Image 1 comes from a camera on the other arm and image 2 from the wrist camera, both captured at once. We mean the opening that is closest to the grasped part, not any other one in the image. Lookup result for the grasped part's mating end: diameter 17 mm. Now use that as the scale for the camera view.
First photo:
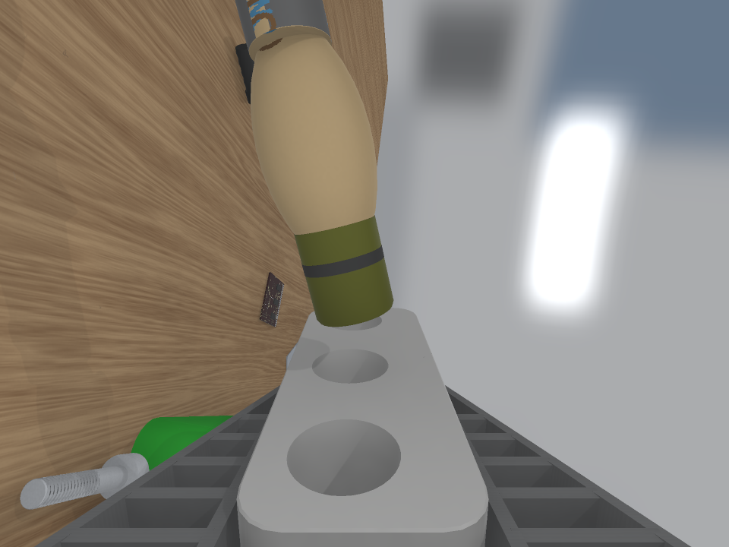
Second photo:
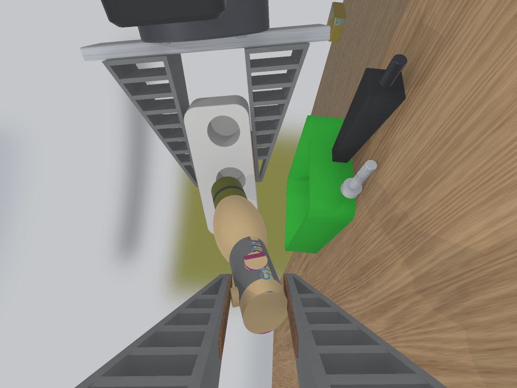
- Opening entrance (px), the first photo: x=350, y=364
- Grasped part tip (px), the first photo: x=355, y=311
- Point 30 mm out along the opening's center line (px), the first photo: x=349, y=233
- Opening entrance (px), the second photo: x=230, y=180
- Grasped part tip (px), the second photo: x=226, y=189
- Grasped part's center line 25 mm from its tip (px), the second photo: x=235, y=216
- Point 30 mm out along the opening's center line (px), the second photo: x=227, y=210
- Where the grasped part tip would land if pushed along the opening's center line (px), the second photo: x=228, y=177
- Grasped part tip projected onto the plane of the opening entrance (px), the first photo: x=355, y=369

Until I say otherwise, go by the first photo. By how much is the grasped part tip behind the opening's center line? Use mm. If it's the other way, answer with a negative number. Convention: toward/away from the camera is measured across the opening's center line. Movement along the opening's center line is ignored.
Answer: -2.3

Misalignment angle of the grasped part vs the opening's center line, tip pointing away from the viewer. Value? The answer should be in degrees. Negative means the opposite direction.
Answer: -1

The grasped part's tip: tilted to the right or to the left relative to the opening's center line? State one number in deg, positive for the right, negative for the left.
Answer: 13

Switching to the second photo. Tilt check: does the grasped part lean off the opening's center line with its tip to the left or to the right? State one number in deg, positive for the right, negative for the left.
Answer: -13
